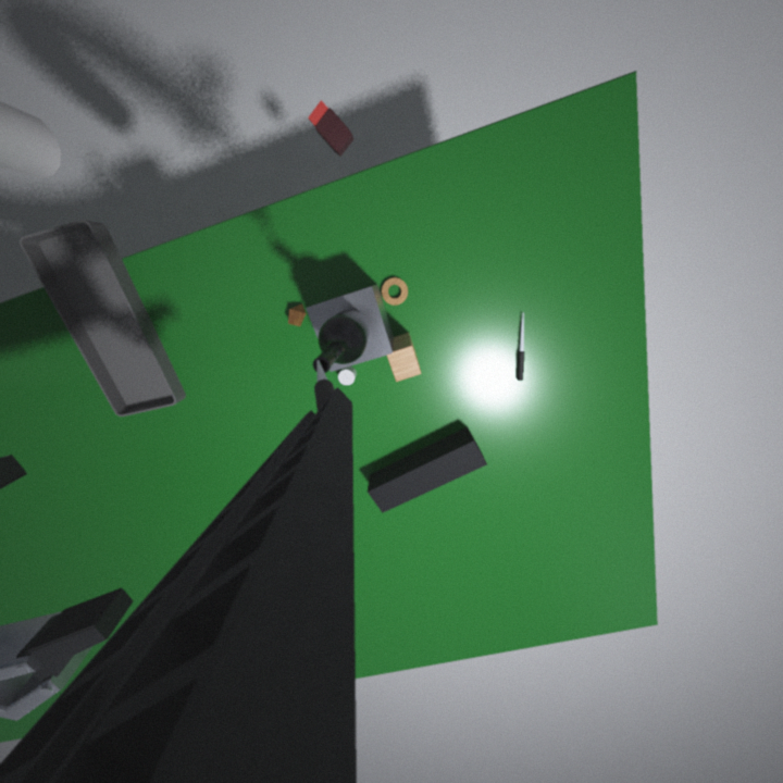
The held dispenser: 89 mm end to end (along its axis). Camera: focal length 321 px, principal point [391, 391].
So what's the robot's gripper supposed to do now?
Swing the held dispenser's tail end 16 degrees to the left, pivoting on its leading end. Shift the held dispenser 4.6 mm toward the bottom of the picture. Then push it straight in.
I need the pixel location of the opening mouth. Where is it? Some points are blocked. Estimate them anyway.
[321, 365]
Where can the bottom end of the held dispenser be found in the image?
[317, 361]
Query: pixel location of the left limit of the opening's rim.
[314, 365]
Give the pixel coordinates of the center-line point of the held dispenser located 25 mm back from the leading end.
[320, 372]
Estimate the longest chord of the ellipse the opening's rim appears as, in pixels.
14 px
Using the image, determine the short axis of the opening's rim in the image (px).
12 px
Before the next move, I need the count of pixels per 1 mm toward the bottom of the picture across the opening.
1.6
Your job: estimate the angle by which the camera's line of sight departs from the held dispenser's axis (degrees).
14 degrees
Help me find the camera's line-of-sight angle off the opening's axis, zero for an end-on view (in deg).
20 degrees
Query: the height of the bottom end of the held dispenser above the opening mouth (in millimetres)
6.8 mm
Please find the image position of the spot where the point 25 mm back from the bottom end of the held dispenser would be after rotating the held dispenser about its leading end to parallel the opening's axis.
[306, 373]
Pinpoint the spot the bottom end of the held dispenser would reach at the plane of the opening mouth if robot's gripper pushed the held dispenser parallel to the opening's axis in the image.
[320, 358]
